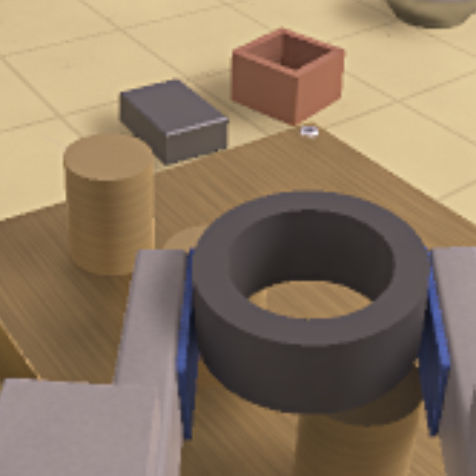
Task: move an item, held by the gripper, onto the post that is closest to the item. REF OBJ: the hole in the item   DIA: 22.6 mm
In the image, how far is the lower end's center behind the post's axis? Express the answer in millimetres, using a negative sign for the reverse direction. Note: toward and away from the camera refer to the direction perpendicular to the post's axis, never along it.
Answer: 2.8
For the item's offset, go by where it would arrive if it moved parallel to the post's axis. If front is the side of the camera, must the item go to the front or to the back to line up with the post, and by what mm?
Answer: To the front, 2.8 mm.
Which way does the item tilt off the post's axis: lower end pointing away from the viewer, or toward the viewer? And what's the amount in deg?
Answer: 4° away
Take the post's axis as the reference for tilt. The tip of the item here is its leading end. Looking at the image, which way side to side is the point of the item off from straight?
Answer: Right
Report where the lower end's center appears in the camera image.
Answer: (308, 332)
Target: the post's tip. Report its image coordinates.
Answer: (363, 382)
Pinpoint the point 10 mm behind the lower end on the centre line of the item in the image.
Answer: (310, 281)
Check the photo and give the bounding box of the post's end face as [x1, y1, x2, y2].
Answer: [301, 341, 424, 426]
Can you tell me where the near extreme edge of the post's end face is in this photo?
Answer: (359, 426)
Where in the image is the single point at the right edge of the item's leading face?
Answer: (420, 340)
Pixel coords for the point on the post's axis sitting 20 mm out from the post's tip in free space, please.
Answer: (378, 277)
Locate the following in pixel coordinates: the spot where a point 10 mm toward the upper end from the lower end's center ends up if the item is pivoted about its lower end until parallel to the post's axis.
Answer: (313, 279)
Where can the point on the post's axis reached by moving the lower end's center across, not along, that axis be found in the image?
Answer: (368, 351)
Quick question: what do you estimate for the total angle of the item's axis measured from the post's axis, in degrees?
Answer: 4
